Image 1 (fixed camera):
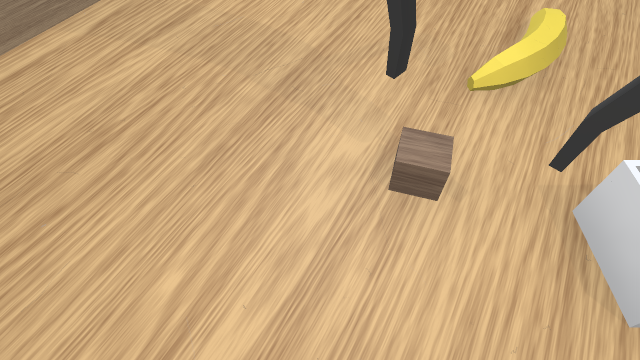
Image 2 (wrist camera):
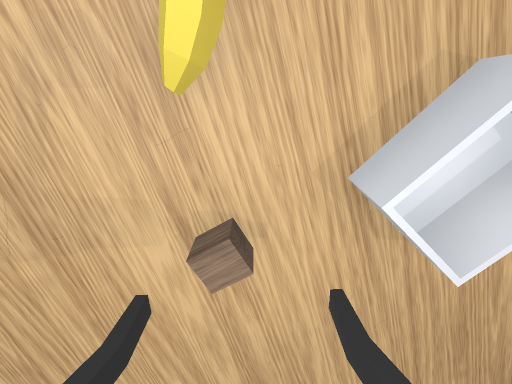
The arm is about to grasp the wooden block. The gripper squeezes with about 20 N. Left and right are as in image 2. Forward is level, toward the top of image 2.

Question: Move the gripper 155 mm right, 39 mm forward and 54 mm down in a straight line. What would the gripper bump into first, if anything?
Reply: The tray
